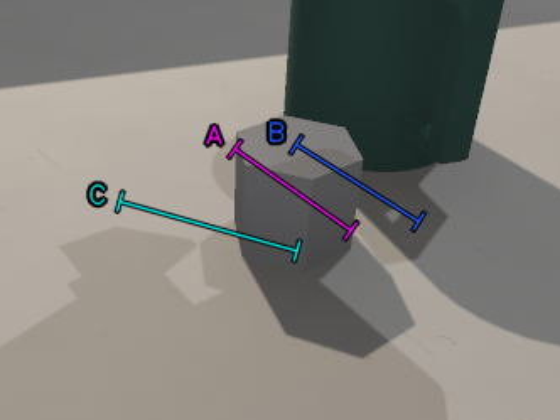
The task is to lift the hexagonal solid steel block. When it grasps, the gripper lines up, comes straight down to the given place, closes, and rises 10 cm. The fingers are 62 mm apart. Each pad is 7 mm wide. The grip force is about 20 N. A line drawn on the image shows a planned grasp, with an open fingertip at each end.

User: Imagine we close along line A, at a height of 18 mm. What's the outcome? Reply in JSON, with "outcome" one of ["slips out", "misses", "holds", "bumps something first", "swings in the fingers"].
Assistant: {"outcome": "holds"}
